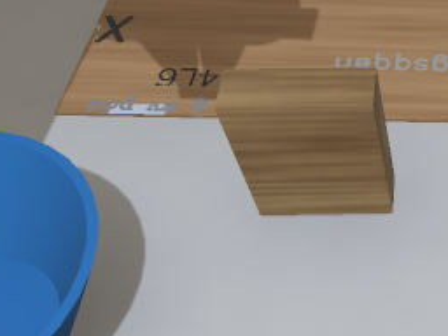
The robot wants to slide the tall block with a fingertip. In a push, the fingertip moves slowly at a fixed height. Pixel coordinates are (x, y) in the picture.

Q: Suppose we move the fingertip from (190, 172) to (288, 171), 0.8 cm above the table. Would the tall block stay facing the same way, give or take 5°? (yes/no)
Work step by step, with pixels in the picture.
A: In the picture, it goes mostly right.
The center of mass is at (314, 146). Projected to the push's height, it's at (325, 183).
The push's line passes above the center of mass.
Pushing right, above the center of mass, turns it clockwise.
Answer: no
